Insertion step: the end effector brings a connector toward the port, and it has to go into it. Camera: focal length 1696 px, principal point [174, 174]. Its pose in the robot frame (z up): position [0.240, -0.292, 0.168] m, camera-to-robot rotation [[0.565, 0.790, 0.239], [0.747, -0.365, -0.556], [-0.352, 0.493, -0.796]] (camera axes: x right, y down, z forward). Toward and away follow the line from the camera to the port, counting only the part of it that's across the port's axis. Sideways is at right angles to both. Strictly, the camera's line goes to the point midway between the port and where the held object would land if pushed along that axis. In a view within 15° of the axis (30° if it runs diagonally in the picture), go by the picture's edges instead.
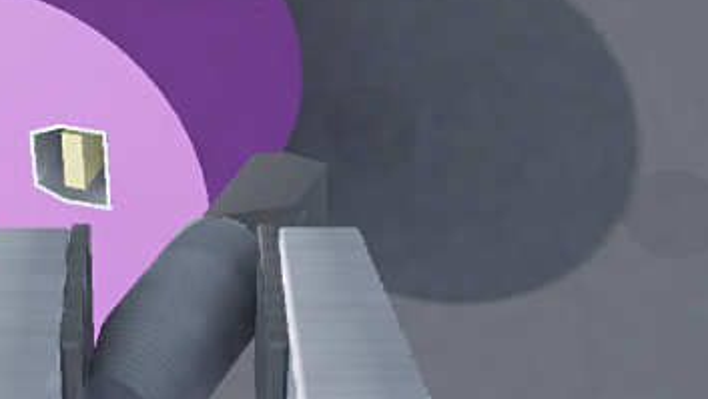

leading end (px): [291, 187]
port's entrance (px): [70, 165]
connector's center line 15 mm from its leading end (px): [214, 285]
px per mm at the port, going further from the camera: 7.5
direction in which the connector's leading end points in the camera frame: [0.48, -0.54, 0.69]
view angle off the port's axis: 39°
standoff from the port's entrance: 10.8 mm
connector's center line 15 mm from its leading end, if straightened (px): [237, 277]
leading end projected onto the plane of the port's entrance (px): [324, 131]
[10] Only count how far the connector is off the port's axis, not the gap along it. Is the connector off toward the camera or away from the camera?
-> toward the camera
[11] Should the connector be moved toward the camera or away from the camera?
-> away from the camera
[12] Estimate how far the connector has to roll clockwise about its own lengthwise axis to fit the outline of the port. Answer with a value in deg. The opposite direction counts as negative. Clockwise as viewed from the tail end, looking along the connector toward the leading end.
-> -2
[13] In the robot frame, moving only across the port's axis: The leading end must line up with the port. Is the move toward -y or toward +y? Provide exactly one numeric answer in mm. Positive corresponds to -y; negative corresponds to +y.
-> 27.1
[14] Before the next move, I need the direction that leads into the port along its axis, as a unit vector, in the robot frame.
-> [0.00, 0.00, -1.00]
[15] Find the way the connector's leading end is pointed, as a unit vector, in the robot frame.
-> [0.00, 0.17, -0.99]
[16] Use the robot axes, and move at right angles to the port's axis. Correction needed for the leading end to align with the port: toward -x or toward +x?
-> -x
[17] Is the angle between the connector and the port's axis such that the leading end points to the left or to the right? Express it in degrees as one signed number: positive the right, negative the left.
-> 4
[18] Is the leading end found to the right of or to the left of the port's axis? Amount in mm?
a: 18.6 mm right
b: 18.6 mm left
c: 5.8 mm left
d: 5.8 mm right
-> a
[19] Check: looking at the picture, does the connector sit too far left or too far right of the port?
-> Too far right
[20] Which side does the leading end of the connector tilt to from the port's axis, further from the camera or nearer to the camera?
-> nearer
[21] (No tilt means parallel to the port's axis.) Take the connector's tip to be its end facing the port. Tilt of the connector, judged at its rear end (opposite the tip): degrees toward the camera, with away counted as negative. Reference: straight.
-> -9°
